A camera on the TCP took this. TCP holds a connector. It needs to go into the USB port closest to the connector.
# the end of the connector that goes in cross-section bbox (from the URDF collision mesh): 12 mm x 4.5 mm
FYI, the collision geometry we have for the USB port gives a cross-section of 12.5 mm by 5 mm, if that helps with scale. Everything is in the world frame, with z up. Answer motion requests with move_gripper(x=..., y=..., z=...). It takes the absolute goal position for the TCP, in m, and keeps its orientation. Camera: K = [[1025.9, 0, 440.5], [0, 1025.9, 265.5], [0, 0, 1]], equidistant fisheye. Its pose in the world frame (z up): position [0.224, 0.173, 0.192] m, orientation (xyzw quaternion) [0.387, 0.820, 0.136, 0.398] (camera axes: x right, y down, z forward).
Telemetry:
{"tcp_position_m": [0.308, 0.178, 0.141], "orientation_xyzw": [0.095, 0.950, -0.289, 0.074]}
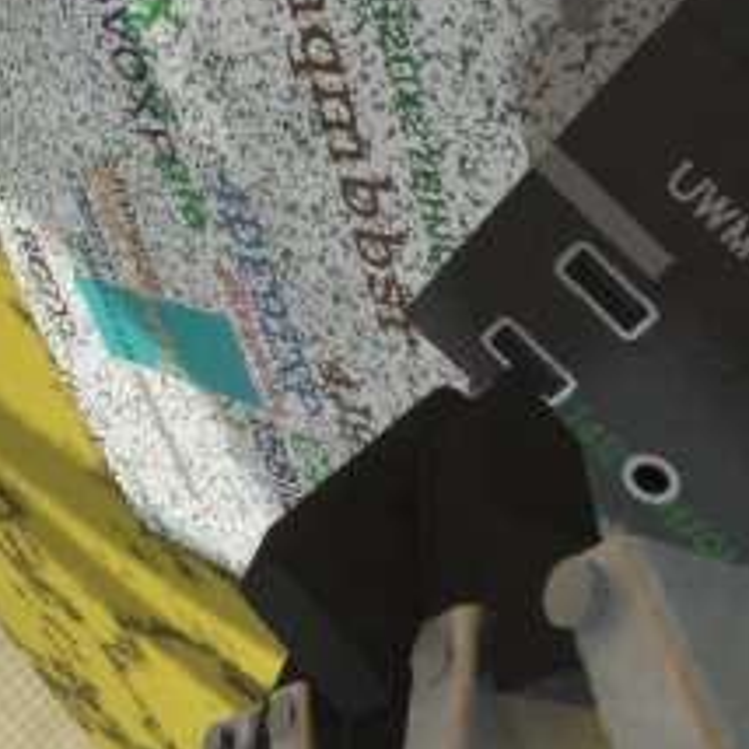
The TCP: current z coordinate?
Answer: 0.141
